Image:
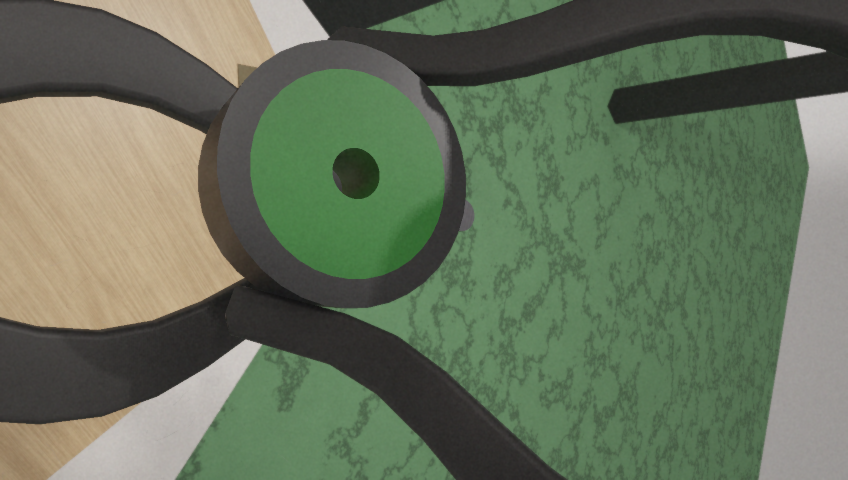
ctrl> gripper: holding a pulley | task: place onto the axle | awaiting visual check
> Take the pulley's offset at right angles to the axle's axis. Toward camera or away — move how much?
29 mm away from the camera.
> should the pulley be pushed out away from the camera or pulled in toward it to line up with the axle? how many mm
pushed out away from the camera, 29 mm
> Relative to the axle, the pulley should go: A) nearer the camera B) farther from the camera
B
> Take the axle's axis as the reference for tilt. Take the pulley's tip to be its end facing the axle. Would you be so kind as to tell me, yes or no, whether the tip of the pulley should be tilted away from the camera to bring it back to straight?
No
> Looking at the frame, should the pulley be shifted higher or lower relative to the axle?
Lower
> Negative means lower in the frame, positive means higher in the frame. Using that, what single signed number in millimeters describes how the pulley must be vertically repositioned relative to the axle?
-10 mm
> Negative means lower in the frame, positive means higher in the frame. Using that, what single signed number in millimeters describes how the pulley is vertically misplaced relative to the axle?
+10 mm
